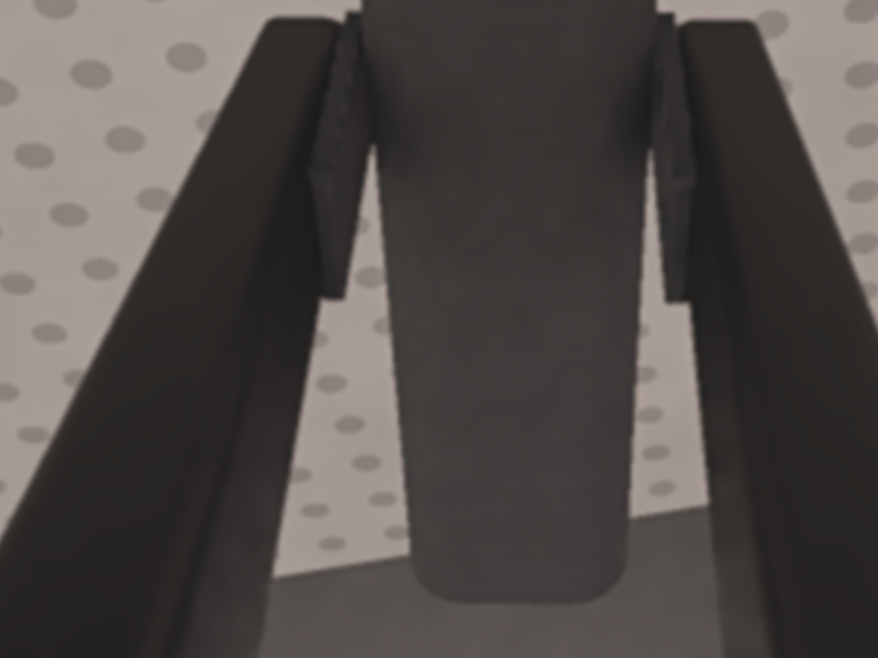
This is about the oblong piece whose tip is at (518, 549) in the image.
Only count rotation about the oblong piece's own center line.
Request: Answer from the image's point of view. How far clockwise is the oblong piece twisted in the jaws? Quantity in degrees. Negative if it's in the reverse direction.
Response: -1
